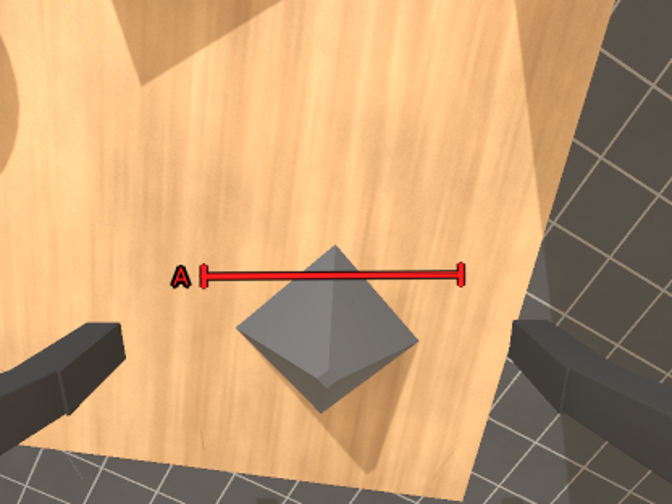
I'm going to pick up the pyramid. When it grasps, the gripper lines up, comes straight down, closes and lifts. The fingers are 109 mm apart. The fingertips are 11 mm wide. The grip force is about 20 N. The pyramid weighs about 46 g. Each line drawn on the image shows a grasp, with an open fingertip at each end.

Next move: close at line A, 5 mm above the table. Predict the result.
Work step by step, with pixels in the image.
Open fingertips: (203, 276) and (461, 274)
Way in: clear.
The fingers overlap it by 14 mm from their tips.
They meet a corner or a slope.
That's too steep for friction to hold.
Answer: It slips out of the fingers as they lift.
